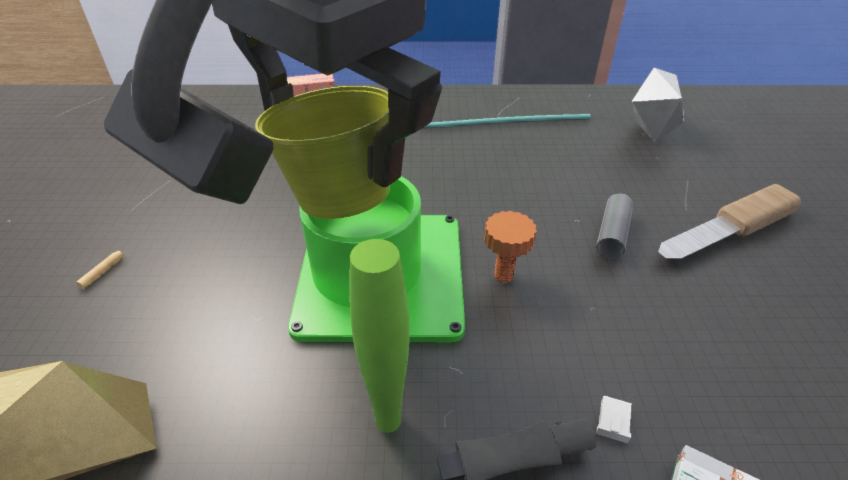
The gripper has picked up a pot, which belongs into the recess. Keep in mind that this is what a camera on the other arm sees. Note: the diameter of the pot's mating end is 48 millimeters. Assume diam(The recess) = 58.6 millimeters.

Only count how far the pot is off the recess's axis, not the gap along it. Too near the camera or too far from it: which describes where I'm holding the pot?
Too near the camera.
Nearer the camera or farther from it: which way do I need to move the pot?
Farther from it.
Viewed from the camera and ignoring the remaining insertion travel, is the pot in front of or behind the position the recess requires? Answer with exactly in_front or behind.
in_front
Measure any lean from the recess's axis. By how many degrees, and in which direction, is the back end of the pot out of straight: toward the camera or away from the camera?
8.1°, away from the camera
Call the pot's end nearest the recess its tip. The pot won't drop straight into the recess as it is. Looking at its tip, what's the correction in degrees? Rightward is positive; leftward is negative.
-5.8°
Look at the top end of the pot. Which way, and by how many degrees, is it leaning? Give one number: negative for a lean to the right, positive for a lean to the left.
+5.8°
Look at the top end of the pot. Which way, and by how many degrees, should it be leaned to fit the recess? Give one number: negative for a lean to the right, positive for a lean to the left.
-5.8°
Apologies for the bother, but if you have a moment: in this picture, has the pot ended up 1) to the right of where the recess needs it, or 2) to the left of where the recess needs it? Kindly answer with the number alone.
2
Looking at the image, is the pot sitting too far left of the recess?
Yes
